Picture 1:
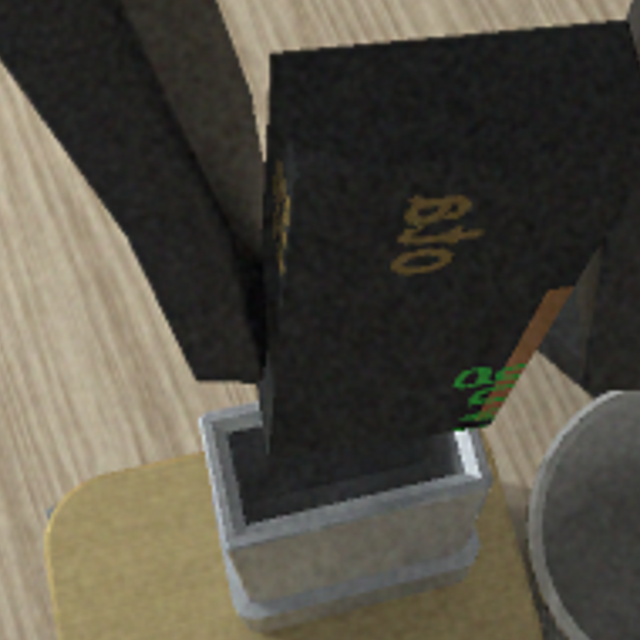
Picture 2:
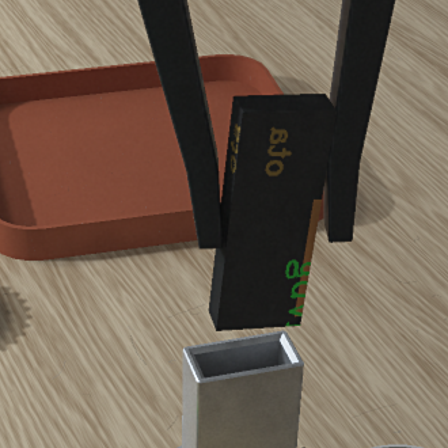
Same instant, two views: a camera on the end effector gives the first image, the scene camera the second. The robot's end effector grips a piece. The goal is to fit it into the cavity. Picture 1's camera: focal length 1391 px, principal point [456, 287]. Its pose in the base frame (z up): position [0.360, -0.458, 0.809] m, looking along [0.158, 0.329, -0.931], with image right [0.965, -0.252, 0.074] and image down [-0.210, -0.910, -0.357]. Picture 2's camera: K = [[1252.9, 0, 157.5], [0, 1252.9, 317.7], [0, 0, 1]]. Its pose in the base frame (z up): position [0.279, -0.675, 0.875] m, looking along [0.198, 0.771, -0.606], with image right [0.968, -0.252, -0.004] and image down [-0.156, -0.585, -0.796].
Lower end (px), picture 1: [372, 402]
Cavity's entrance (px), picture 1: [346, 450]
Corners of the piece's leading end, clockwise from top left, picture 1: [254, 377], [472, 346], [489, 427], [267, 461]
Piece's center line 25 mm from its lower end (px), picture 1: [398, 319]
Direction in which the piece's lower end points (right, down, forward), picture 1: [-0.15, 0.37, 0.92]
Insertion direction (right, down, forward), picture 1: [-0.07, 0.36, 0.93]
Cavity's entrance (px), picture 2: [243, 355]
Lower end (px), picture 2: [254, 319]
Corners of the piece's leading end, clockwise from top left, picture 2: [208, 311], [290, 306], [300, 326], [216, 332]
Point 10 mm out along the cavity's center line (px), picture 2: [244, 326]
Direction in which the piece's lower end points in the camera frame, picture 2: [-0.07, 0.80, 0.59]
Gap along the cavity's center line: 11 mm
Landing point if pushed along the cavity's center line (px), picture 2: [252, 349]
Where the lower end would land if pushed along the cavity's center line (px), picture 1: [371, 428]
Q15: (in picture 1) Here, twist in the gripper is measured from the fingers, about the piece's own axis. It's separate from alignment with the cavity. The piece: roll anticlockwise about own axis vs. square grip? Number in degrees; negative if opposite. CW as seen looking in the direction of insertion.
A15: 12
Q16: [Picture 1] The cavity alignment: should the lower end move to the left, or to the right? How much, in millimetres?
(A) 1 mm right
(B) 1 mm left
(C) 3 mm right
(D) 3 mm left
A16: D
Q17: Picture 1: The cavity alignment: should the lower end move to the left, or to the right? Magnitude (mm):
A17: 3 mm left
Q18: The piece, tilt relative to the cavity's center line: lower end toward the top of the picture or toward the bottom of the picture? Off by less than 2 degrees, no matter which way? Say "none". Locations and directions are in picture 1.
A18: none
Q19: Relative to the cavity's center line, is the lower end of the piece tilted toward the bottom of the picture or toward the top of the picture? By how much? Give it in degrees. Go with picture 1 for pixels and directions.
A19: 1 degree down
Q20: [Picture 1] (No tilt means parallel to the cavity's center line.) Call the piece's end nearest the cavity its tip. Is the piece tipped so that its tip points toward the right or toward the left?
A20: Its tip points toward the left.
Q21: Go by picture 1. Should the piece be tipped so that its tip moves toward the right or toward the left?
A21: Its tip should move toward the right.
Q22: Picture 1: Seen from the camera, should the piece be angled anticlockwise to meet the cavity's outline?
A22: Yes
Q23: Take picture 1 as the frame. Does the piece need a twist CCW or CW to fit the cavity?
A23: It needs a 3° twist CCW.
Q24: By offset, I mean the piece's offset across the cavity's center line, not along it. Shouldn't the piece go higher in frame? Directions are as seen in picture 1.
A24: No
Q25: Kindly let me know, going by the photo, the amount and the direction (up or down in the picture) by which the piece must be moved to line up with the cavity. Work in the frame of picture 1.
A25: Down, 3 mm
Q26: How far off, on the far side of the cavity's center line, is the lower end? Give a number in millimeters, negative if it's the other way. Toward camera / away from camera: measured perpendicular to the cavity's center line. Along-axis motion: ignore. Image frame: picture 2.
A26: 3
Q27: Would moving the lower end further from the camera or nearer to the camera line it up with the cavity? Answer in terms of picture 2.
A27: Nearer
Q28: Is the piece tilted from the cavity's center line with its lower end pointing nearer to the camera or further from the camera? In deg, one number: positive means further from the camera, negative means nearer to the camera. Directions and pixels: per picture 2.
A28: -1
